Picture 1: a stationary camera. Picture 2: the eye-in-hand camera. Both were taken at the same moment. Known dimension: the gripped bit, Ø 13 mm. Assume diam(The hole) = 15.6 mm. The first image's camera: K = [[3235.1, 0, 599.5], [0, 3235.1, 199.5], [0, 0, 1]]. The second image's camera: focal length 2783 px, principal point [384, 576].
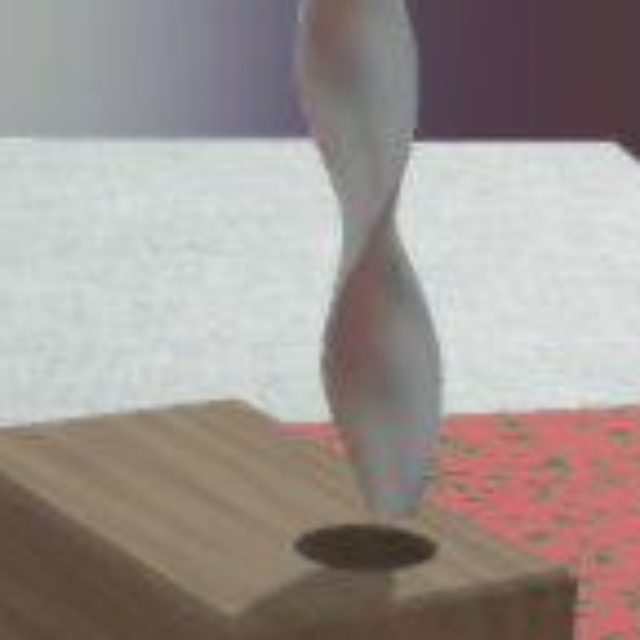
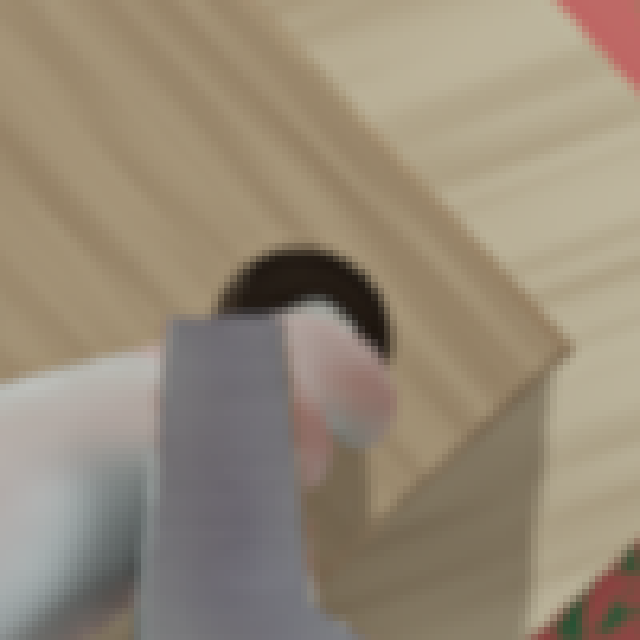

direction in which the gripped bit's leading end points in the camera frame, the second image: [0.14, -0.14, 0.98]
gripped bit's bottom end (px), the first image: [393, 503]
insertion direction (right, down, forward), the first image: [-0.06, 0.98, 0.21]
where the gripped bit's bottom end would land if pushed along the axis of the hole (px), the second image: [340, 371]
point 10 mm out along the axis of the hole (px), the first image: [369, 458]
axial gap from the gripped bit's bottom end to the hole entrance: 6.2 mm
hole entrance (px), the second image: [301, 338]
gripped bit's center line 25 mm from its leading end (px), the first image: [373, 275]
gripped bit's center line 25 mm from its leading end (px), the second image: [284, 400]
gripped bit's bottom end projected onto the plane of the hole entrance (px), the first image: [390, 558]
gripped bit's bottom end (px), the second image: [337, 376]
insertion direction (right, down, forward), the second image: [0.01, -0.14, 0.99]
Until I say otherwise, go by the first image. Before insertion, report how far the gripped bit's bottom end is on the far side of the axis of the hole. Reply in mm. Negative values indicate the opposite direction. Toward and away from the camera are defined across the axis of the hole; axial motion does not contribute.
-3.3
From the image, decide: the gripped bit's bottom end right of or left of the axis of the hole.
right
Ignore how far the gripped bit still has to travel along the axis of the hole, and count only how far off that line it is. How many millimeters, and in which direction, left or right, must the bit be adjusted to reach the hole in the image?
2.7 mm, left
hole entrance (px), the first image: [365, 547]
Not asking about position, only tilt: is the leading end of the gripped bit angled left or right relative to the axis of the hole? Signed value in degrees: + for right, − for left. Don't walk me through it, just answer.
7
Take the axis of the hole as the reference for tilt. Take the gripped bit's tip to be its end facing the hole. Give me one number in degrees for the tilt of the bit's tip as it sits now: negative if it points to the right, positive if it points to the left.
-7°
